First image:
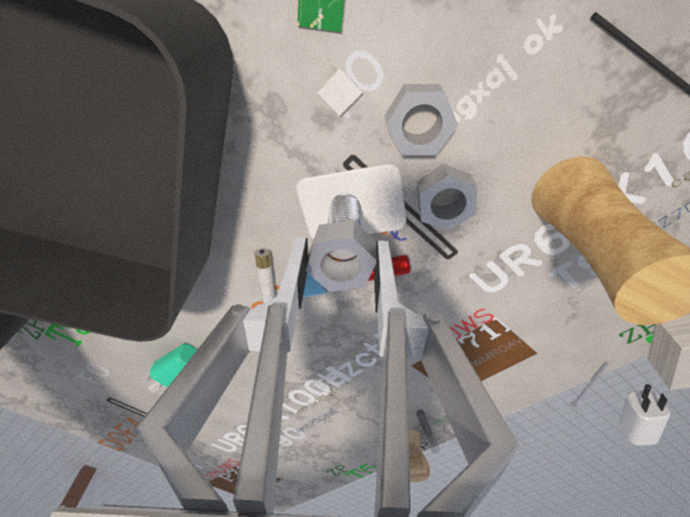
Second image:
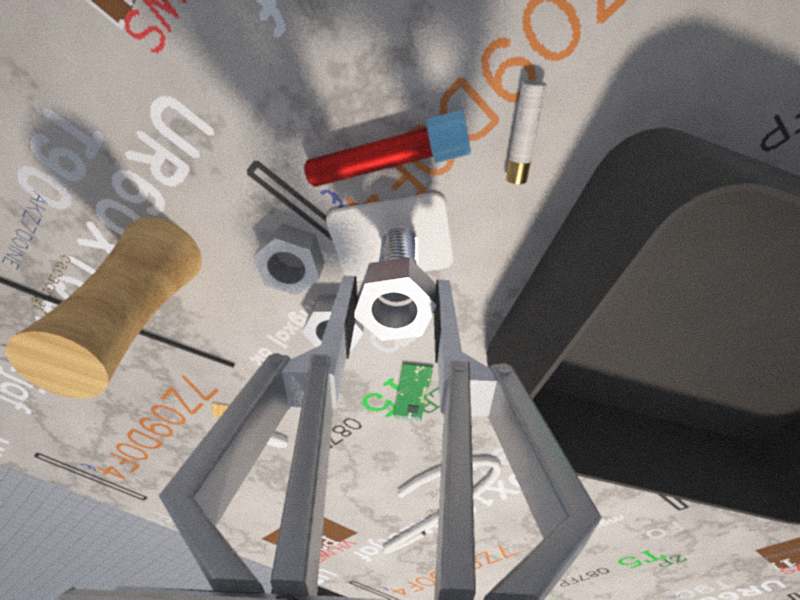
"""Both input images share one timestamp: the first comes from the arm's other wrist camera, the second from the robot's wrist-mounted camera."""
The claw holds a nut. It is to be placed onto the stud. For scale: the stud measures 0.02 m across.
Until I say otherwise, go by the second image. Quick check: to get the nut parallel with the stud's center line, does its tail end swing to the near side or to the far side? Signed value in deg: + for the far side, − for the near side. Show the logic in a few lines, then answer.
If it were straight, the nut would be seen about 36° from end-on
It's seen about 36° from end-on
Its tail end leans 36 - 36 = 0°
=> 0
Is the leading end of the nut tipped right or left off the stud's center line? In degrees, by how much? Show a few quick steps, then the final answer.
Leading end at (396, 288)
10 mm back along its center line: (395, 301)
If it were straight, that would be at (395, 301)
The difference has a component of 0.0 px left
At about 2.23 px/mm, that's 0.0 / 2.23 = 0.0 mm
Its tail end leans asin(0.0 / 10) = 0° that way
=> 0°
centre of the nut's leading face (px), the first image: (342, 246)
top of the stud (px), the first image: (342, 245)
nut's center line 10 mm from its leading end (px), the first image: (341, 257)
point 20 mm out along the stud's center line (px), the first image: (340, 268)
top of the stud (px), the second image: (396, 286)
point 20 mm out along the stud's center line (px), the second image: (394, 313)
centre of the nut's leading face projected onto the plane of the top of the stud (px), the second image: (396, 286)
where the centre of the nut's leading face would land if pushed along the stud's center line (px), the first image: (342, 245)
